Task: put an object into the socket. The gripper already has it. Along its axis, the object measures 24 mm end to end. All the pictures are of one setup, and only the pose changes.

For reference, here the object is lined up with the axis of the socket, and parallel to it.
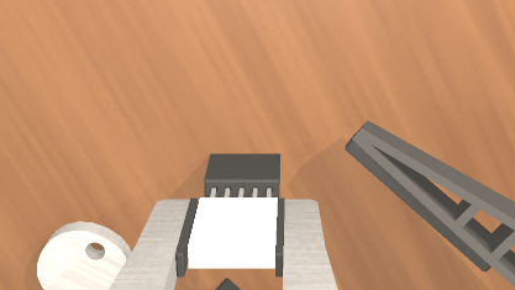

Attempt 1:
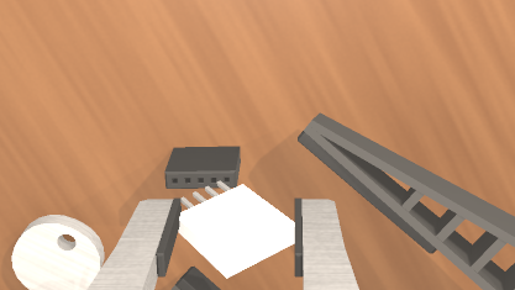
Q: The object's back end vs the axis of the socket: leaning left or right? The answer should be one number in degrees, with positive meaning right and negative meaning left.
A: +32
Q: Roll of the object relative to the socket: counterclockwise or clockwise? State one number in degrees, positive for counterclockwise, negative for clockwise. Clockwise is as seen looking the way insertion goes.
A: +8
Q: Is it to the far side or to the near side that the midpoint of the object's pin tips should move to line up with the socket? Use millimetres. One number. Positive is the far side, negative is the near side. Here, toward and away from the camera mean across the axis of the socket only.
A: +2
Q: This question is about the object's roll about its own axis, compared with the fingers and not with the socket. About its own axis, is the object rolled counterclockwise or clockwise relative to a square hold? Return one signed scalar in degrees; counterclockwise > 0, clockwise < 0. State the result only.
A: +9
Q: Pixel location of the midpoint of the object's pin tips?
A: (194, 193)
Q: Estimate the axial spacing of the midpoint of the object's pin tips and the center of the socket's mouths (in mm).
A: 9

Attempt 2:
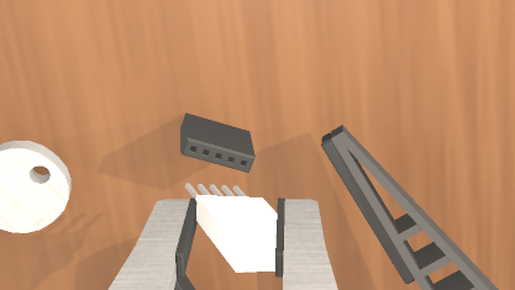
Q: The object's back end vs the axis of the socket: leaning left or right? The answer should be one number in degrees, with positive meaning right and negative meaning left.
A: +22
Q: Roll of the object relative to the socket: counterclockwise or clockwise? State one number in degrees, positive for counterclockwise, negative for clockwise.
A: +1
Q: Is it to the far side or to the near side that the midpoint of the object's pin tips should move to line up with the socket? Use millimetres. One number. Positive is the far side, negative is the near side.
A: -2
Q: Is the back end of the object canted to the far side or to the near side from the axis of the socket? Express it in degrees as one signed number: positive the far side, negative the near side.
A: +8
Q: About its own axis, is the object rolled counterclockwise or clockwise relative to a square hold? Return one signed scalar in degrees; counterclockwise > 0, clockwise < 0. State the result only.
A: -23
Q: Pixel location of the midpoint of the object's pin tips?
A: (211, 186)
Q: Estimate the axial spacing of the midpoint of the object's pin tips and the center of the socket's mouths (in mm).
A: 9

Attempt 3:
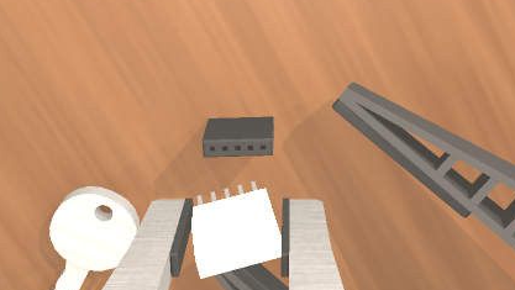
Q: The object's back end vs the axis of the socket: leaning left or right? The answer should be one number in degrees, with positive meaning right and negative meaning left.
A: +10
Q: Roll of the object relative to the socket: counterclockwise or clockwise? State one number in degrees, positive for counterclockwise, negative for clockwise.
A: +10
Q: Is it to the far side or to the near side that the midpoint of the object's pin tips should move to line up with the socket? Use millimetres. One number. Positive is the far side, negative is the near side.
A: -3
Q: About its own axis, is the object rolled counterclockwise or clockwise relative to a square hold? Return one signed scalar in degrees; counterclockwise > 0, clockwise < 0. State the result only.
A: +11
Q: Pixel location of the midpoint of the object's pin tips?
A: (226, 190)
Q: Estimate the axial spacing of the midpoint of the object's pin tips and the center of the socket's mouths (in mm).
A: 13
